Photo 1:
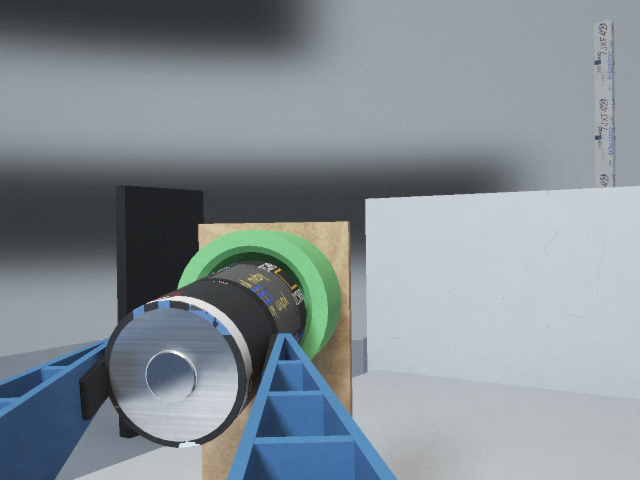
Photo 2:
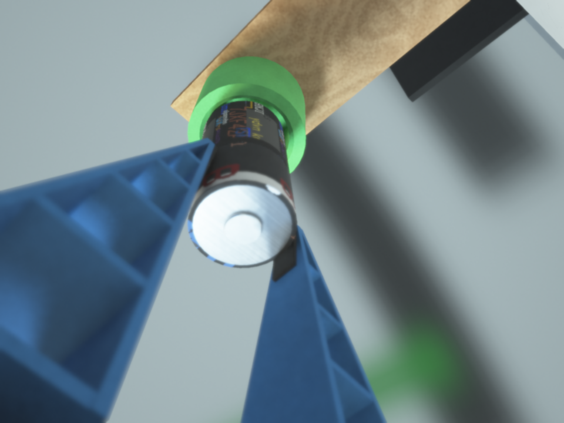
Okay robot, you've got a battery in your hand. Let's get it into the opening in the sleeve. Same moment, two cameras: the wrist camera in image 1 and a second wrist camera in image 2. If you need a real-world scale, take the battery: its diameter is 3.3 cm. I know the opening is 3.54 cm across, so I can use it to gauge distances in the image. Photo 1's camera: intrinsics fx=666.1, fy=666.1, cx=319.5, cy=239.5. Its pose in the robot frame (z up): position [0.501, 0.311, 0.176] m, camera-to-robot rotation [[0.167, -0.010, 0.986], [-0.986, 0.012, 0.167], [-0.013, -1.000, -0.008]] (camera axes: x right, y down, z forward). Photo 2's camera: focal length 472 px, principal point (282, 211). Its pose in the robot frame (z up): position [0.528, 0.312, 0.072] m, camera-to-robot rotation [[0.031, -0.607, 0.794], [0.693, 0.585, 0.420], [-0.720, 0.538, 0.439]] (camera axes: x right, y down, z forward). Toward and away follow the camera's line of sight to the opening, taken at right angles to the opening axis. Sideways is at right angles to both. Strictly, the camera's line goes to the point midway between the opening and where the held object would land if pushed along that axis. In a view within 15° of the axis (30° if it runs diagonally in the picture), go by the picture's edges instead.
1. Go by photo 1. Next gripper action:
Tilt the battery's tail end 5° toward the top of the picture and 4° toward the viewer, pivoting on its leading end. Move the battery 0.0018 m toward the top of the picture and 0.0016 m away from the viewer. Then guide it straight in.
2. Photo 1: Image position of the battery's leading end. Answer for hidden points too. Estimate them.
(254, 313)
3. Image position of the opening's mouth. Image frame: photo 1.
(250, 309)
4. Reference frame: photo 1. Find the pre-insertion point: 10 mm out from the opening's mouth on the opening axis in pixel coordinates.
(240, 312)
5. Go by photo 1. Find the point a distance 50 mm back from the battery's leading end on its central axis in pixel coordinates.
(191, 360)
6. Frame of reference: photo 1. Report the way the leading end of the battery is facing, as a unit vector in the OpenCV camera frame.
[0.19, -0.11, 0.97]
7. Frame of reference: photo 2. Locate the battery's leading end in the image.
(243, 138)
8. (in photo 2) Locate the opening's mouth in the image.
(246, 139)
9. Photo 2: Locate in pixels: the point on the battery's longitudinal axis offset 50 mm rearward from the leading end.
(243, 207)
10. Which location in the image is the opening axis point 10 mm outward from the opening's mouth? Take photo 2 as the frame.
(244, 151)
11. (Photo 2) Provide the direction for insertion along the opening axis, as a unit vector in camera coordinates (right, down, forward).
[0.03, -0.61, 0.79]
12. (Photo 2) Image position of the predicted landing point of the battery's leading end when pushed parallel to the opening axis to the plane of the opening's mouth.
(244, 134)
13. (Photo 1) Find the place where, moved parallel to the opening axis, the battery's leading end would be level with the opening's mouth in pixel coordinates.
(256, 312)
